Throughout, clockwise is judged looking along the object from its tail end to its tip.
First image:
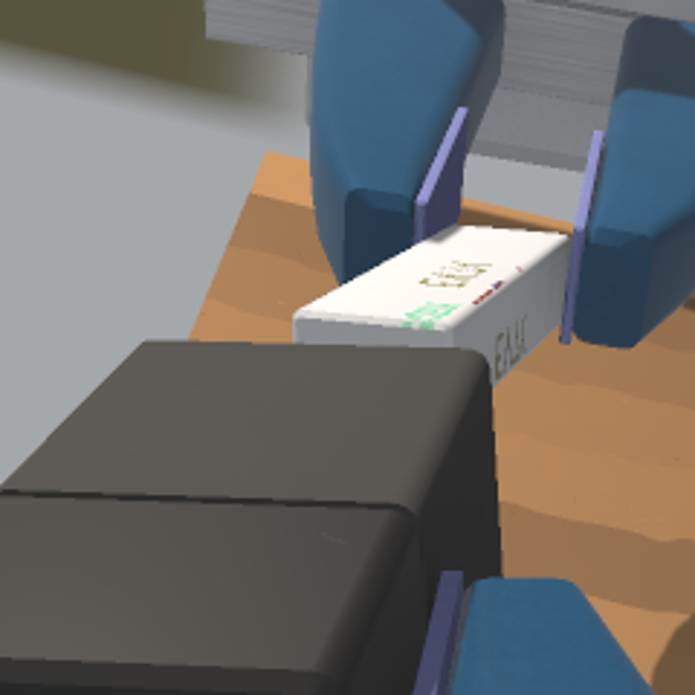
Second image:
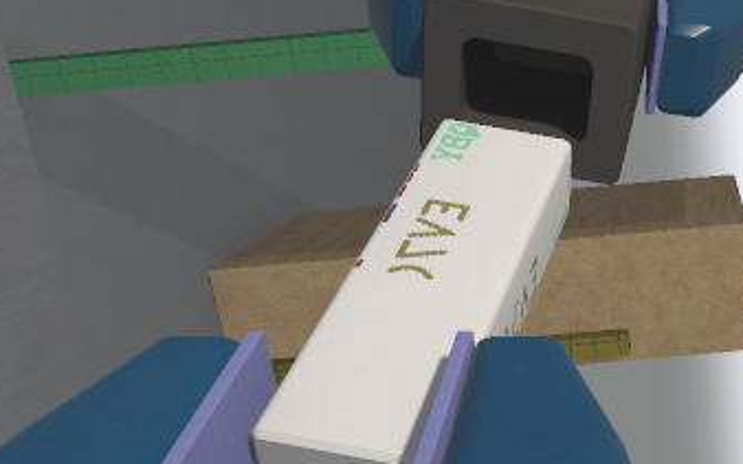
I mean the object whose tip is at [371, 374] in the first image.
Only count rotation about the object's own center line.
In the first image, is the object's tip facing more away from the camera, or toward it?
Toward
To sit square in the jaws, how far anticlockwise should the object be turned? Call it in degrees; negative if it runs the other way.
+6
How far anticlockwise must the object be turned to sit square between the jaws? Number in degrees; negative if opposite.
+6
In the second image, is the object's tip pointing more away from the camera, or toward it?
Away
